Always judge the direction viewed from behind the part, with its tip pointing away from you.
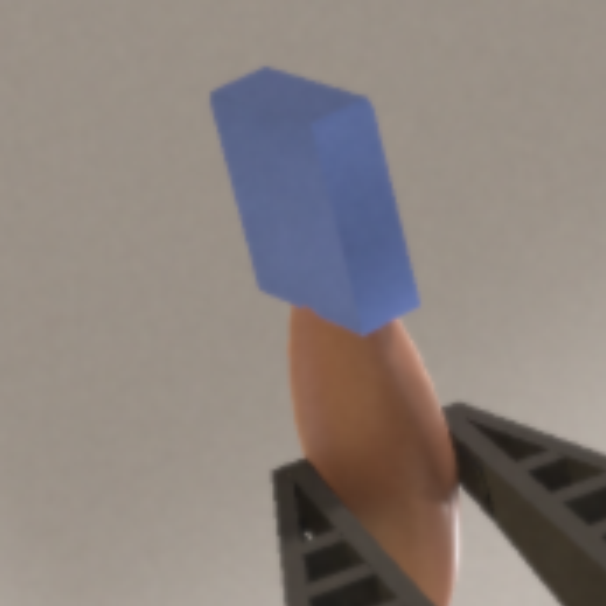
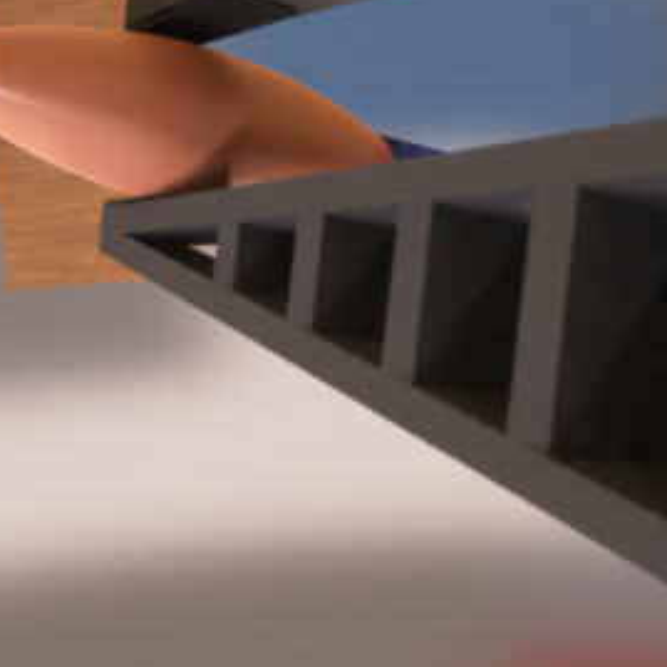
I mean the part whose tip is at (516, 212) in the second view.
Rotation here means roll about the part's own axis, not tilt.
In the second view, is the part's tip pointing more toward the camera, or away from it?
away
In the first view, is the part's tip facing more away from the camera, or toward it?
toward
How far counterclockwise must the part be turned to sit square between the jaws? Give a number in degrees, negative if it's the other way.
15.9
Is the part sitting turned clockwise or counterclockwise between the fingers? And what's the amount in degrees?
clockwise, 15.9°
